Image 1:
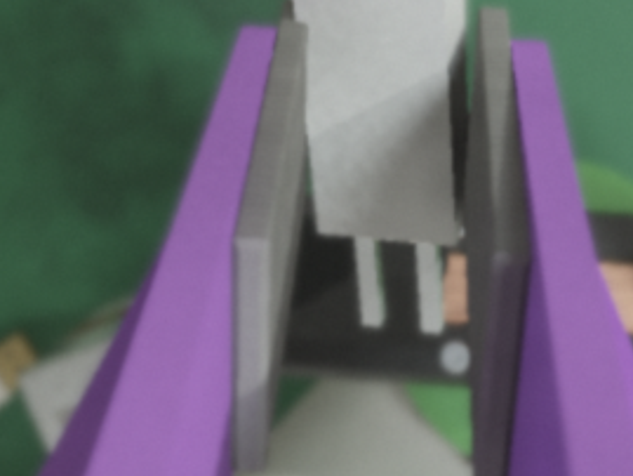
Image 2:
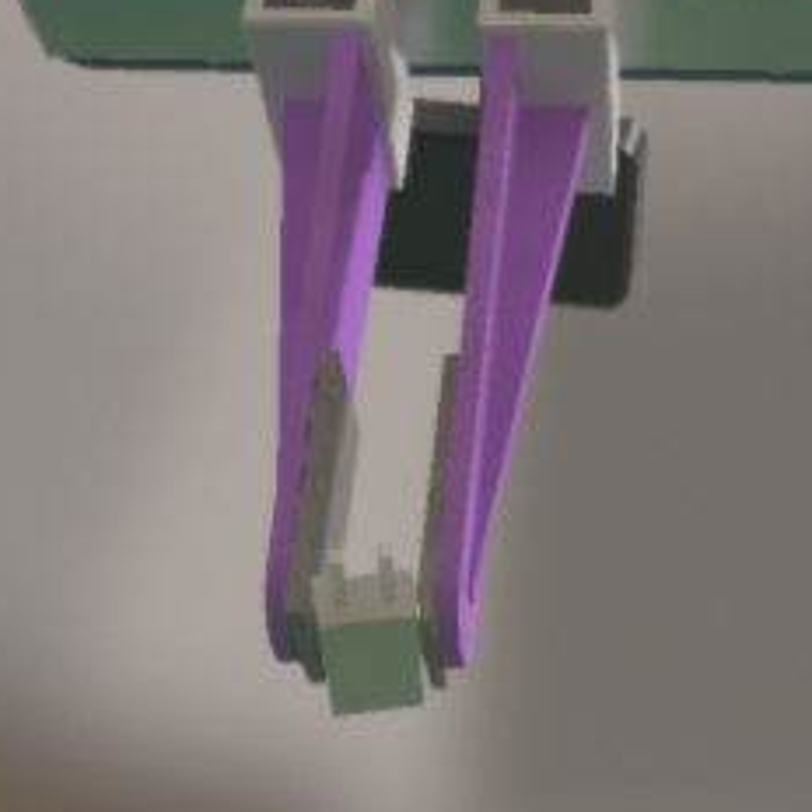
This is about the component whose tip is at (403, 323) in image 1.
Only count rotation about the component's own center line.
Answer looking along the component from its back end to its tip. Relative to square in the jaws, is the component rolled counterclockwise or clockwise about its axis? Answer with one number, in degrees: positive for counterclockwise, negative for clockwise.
-12.9

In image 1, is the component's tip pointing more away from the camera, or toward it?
Away

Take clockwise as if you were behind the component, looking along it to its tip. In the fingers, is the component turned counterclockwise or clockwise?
Clockwise

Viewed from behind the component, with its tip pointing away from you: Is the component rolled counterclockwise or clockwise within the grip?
Clockwise
